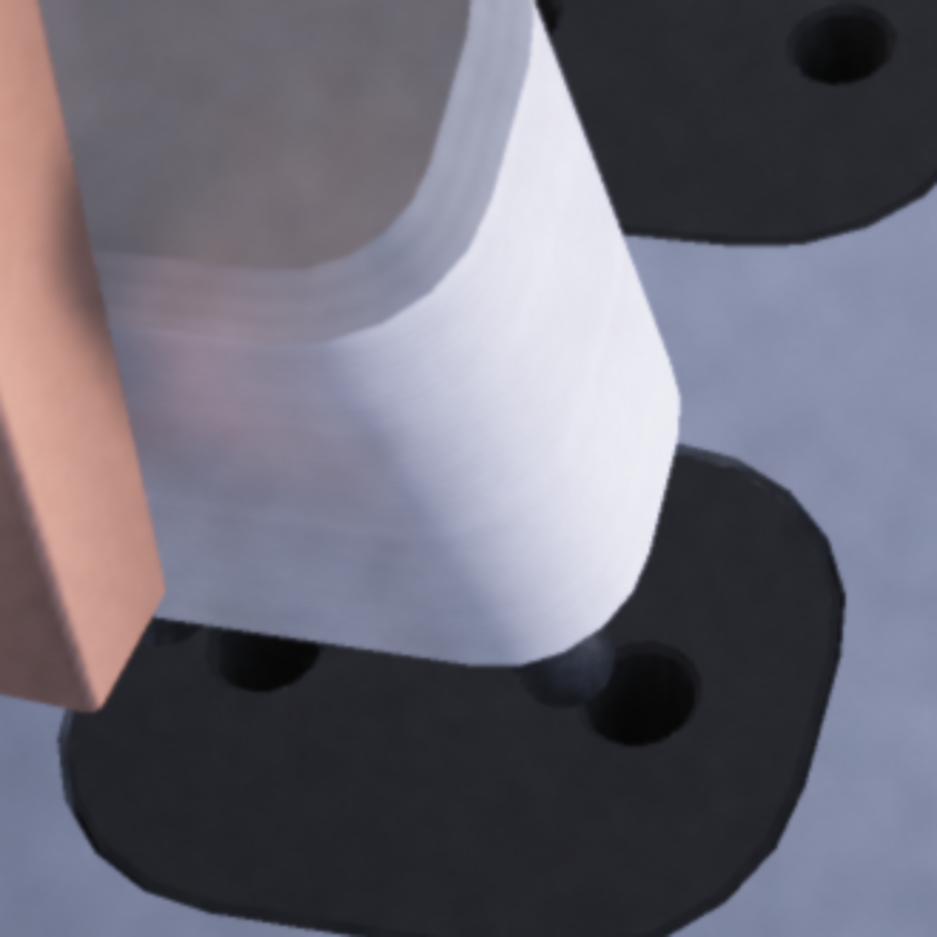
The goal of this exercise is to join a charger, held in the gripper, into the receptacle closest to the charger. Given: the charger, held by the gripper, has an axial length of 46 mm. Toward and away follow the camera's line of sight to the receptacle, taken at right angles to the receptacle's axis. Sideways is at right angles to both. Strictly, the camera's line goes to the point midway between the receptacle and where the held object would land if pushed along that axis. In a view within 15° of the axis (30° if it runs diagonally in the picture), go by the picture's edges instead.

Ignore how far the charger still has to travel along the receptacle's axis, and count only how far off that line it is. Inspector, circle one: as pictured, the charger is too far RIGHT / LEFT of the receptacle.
Left
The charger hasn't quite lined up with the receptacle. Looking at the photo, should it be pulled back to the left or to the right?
It should be pulled back to the right.
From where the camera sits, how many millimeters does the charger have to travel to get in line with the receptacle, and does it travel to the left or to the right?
3.0 mm, to the right
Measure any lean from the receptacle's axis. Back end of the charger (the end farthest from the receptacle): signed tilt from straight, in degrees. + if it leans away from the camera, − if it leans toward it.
-10°
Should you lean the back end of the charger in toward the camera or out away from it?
away
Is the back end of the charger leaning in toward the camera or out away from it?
toward
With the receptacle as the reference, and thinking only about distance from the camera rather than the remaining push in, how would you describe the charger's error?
Closer to the camera than the target
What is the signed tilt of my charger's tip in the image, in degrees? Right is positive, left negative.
6°
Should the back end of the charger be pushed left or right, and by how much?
Right, 6°
